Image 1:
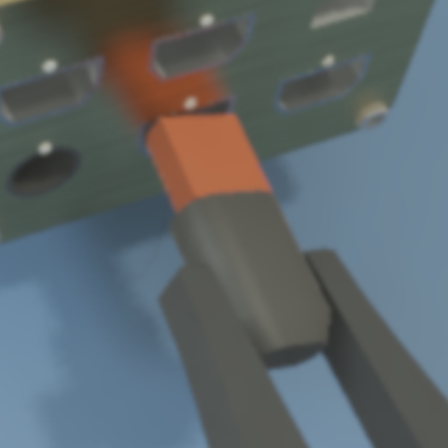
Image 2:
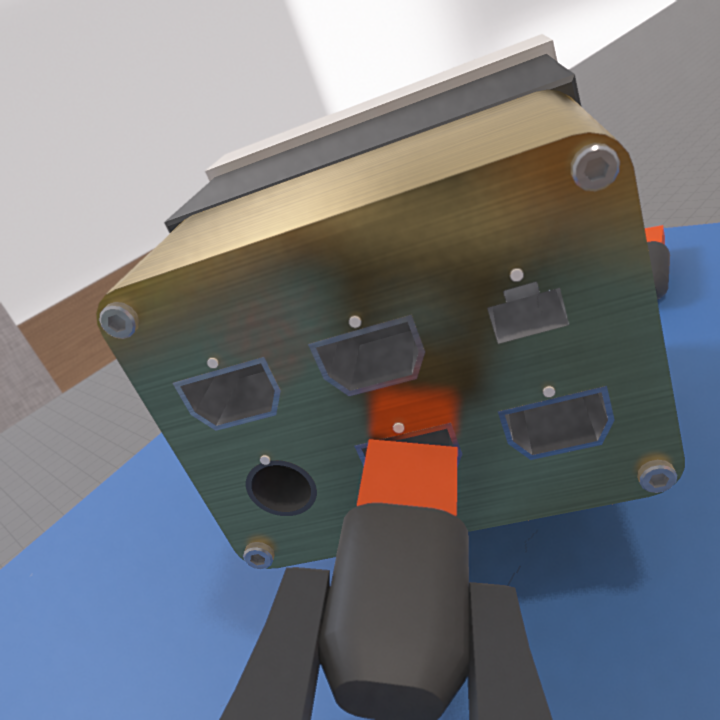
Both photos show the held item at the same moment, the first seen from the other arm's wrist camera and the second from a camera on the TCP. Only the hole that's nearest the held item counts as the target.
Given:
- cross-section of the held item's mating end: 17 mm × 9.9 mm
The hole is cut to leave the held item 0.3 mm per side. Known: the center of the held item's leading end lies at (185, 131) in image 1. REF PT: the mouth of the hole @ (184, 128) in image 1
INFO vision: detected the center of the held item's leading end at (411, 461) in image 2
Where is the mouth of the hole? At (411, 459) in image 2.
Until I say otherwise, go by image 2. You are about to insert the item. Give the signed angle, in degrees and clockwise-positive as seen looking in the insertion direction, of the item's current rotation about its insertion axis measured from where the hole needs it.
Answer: +21°

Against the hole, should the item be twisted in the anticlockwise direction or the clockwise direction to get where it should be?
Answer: anticlockwise

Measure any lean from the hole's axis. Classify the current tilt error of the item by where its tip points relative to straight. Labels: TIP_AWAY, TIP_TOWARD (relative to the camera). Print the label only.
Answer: TIP_TOWARD

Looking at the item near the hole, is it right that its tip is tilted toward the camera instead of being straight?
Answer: Yes

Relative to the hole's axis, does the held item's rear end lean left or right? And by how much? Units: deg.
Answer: 1° left
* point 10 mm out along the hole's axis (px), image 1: (207, 169)
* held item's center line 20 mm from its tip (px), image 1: (225, 219)
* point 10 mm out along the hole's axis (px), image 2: (409, 493)
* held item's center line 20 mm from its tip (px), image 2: (404, 540)
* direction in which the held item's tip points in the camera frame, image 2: [0.13, -0.54, 0.83]
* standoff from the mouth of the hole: 0.0005 m
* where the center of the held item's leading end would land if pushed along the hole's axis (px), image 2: (411, 460)
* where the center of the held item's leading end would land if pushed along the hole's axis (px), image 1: (184, 129)

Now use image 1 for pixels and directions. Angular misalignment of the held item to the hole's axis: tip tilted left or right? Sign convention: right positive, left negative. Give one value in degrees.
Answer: 3
